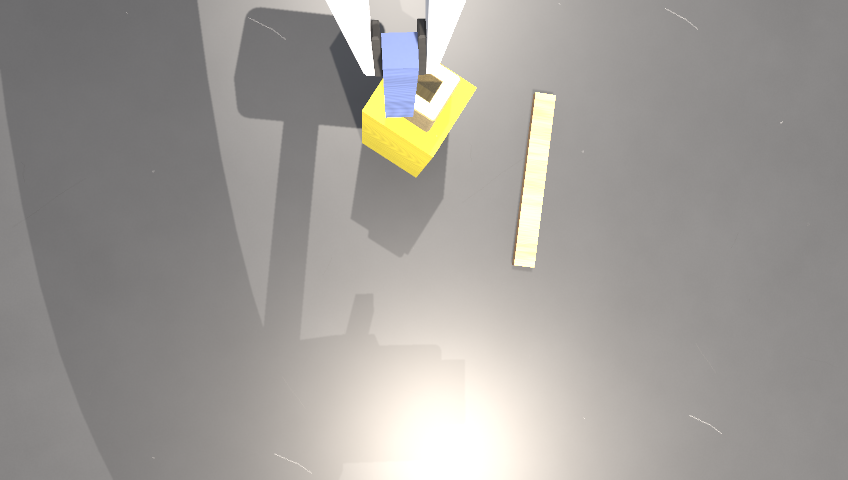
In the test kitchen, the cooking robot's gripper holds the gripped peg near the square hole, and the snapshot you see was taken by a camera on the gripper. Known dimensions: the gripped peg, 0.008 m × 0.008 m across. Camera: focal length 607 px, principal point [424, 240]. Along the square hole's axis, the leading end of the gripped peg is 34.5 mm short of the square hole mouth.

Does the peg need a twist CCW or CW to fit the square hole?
It needs a 35° twist CW.
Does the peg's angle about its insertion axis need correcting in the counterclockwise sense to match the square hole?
No.
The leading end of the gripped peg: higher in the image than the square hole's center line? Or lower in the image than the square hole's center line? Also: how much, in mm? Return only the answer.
14.7 mm lower
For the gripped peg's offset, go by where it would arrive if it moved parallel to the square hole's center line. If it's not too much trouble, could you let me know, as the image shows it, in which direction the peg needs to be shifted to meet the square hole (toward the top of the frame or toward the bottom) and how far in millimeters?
Toward the top of the frame, 14.7 mm
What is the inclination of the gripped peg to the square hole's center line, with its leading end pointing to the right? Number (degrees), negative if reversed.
3
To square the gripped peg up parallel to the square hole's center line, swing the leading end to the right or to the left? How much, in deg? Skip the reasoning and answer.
3 deg left
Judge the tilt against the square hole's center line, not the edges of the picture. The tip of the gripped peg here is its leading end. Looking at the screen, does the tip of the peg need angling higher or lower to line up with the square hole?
Higher
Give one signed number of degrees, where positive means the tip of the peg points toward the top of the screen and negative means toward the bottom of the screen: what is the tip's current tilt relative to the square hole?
-2
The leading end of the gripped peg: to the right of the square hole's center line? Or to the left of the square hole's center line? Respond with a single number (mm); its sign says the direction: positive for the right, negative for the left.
-11.5
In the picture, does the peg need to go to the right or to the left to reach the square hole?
It needs to go to the right.
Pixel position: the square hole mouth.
[425, 85]
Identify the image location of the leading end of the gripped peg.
[398, 103]
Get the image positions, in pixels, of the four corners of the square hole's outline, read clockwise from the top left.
[421, 68], [442, 81], [429, 102], [408, 88]
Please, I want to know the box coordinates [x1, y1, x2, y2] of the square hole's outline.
[408, 68, 442, 102]
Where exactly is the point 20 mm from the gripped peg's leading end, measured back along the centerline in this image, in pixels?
[399, 82]
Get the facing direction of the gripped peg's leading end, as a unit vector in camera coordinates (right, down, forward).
[-0.05, 0.05, 1.00]
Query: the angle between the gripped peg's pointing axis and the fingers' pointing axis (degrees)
17
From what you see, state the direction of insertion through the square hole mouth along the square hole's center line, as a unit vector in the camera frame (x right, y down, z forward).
[-0.10, 0.01, 0.99]
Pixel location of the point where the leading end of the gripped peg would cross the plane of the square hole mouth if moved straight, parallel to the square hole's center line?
[392, 126]
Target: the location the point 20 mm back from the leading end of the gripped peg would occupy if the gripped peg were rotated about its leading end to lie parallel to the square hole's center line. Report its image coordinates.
[403, 86]
